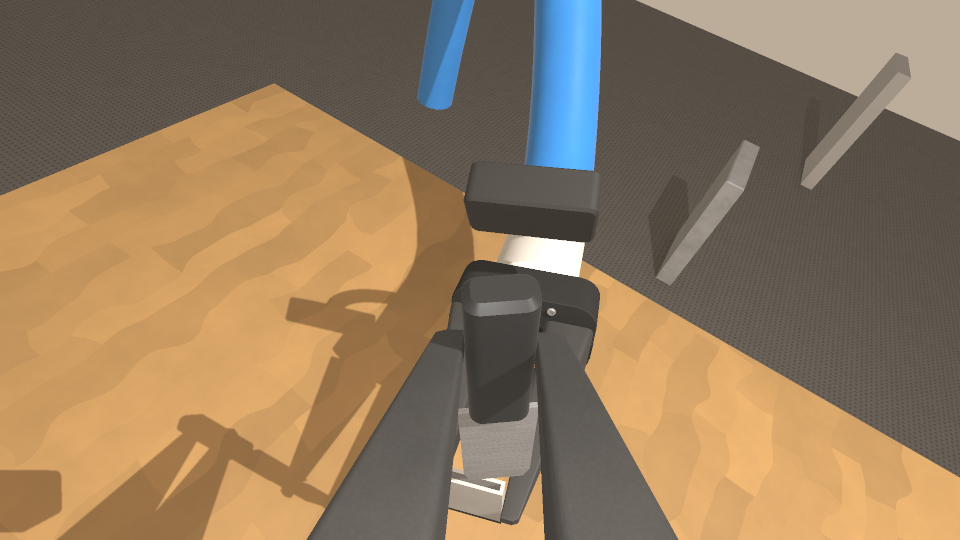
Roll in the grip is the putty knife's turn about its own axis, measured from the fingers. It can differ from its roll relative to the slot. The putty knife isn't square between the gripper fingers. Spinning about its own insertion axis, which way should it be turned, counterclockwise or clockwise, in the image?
clockwise
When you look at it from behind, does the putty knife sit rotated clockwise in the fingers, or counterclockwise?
counterclockwise
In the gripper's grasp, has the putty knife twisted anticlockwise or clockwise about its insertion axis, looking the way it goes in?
Anticlockwise
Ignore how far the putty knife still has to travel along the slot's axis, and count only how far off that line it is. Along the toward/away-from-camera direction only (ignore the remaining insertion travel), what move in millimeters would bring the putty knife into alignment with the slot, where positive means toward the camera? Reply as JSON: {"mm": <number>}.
{"mm": -3.7}
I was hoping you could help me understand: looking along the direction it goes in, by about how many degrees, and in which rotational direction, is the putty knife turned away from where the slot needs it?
20° counterclockwise
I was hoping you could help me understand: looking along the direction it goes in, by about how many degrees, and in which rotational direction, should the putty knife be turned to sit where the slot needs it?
20° clockwise
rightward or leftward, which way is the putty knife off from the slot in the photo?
rightward
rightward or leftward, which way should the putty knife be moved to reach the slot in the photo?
leftward
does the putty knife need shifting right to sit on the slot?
no
